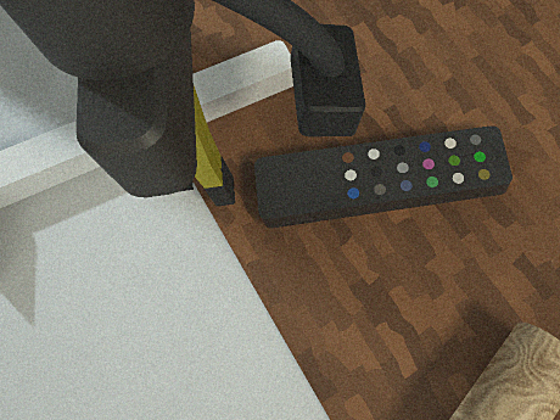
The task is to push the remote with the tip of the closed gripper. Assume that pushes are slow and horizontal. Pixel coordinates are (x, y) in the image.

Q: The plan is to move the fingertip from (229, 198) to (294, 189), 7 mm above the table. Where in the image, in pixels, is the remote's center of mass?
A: (383, 176)

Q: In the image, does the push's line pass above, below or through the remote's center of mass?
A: Through it

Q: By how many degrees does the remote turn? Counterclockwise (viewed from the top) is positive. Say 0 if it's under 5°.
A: 0
